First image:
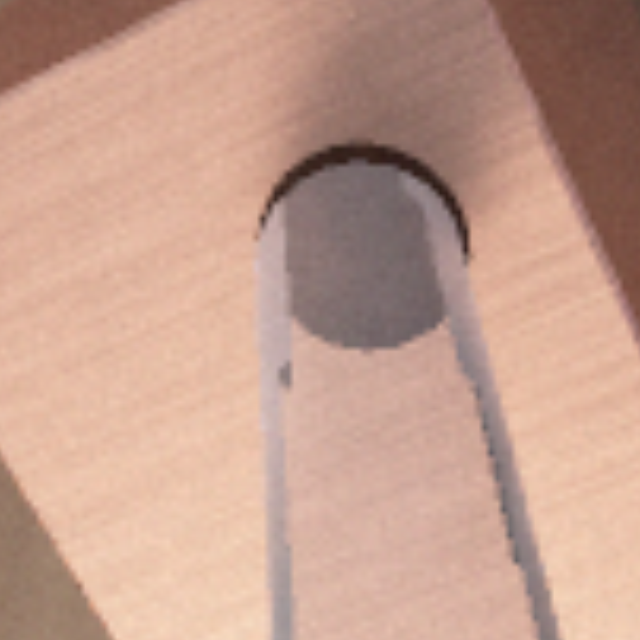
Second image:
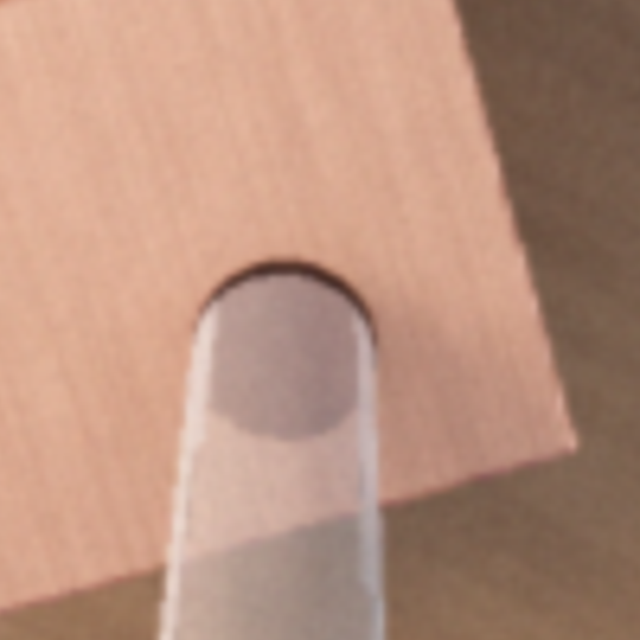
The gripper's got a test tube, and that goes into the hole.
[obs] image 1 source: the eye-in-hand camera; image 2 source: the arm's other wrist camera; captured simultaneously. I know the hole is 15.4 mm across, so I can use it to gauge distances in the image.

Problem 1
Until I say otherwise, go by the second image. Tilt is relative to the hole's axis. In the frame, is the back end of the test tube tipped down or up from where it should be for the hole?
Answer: down
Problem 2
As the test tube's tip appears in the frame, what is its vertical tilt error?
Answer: Tip tilted up
